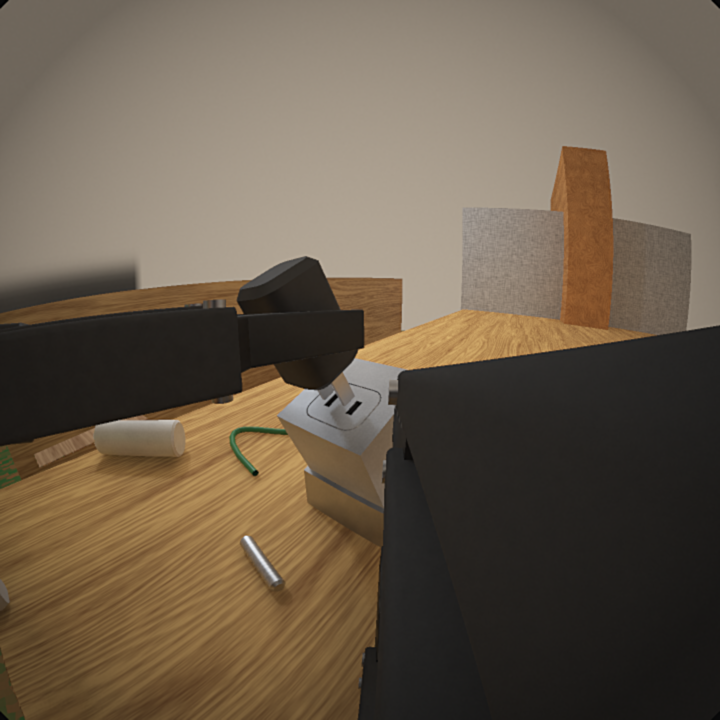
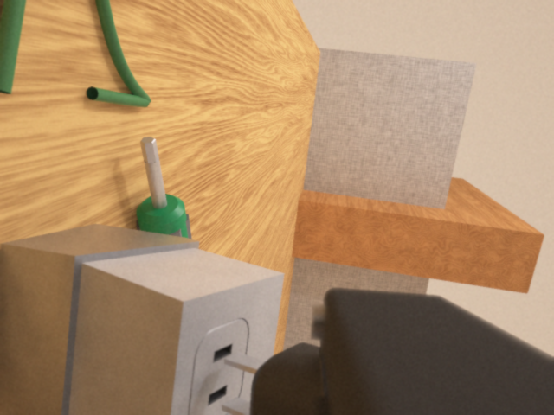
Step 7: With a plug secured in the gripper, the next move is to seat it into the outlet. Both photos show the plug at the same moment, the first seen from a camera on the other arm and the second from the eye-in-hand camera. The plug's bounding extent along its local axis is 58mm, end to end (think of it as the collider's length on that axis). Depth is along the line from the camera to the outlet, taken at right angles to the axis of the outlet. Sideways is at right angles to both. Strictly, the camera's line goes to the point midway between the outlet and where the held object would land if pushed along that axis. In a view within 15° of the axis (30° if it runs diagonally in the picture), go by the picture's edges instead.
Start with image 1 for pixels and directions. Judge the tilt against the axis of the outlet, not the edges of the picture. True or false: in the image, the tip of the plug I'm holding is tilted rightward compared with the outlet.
True

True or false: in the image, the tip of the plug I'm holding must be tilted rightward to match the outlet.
False

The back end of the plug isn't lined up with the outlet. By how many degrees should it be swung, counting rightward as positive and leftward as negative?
+5°

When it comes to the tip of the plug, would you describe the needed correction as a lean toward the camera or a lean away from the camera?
Away

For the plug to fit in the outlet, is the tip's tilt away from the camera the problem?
No

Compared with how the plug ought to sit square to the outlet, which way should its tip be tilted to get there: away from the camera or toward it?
Away from the camera

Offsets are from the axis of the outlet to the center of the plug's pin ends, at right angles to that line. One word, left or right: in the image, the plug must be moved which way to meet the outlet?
right

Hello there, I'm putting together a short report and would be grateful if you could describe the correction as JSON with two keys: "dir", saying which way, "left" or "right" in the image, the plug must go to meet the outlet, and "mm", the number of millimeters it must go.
{"dir": "right", "mm": 0.7}

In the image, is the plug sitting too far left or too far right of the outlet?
Left
